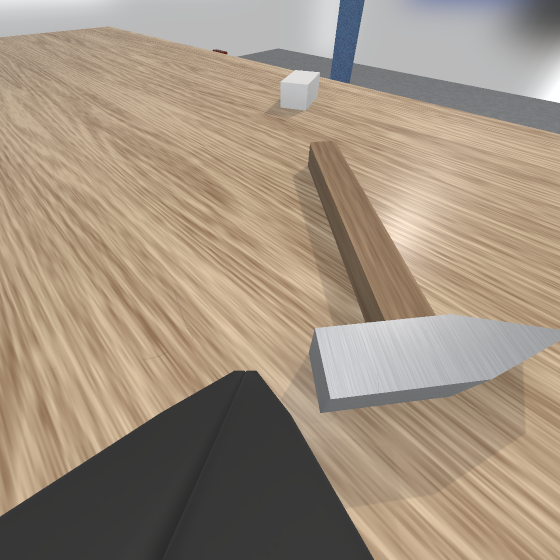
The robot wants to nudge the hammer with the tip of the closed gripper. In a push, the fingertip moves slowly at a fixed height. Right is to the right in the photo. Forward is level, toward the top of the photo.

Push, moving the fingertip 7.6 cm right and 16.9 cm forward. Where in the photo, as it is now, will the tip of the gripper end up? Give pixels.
(354, 170)

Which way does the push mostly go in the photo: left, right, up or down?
up

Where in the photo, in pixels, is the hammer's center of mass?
(402, 336)

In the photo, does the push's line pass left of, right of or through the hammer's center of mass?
Left of it

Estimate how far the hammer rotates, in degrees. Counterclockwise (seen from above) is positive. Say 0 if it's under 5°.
-13

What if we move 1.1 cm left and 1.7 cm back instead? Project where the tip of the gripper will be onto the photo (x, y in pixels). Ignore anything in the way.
(212, 426)

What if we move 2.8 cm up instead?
(236, 354)
